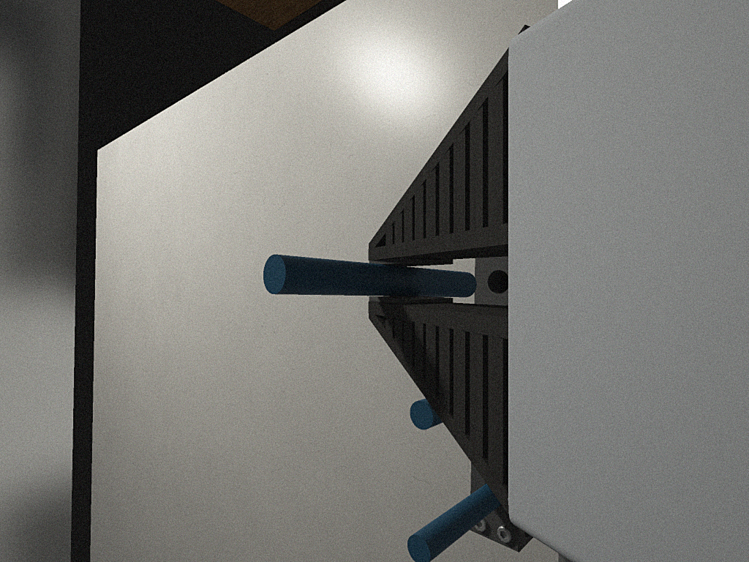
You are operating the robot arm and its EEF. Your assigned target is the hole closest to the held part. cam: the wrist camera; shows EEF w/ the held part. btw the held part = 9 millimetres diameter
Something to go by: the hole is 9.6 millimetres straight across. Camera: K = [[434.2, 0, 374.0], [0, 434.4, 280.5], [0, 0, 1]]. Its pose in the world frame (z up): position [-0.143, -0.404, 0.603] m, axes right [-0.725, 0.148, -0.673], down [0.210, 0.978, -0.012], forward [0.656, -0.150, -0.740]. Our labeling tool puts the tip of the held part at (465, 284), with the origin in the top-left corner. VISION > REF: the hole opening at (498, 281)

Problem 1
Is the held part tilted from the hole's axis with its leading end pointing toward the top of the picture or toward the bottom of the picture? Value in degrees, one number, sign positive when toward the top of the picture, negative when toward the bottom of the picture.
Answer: -1
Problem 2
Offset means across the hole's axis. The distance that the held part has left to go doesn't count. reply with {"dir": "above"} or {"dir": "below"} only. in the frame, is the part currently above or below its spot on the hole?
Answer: {"dir": "below"}
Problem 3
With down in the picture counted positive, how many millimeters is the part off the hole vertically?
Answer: 1.3 mm
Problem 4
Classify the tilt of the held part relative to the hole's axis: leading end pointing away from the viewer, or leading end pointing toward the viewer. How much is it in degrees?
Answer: 2 deg toward
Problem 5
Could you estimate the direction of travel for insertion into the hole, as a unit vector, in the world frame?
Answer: [0.00, 0.00, -1.00]
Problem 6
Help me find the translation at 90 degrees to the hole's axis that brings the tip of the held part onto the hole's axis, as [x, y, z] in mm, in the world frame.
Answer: [0.4, -1.4, 0.0]
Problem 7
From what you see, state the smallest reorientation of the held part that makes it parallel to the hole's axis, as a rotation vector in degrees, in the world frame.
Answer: [-2, -1, 0]
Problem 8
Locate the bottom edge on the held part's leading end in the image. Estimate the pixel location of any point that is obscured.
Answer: (465, 297)
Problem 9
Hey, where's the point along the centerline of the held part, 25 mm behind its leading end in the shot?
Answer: (422, 282)
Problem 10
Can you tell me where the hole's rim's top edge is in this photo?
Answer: (498, 270)
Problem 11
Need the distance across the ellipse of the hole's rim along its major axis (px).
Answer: 24
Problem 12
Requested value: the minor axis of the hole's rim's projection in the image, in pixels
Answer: 22
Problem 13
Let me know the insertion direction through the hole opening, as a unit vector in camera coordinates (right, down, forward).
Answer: [0.67, 0.01, 0.74]
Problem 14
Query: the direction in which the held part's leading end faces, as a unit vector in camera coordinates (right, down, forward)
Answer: [0.69, 0.04, 0.72]
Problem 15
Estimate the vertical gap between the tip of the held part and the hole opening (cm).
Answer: 2.68
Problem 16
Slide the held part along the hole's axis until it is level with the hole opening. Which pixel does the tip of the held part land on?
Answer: (500, 285)
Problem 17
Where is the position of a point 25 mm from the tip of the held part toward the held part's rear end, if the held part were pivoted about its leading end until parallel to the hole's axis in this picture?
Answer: (424, 284)
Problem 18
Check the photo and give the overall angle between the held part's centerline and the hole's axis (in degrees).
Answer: 2
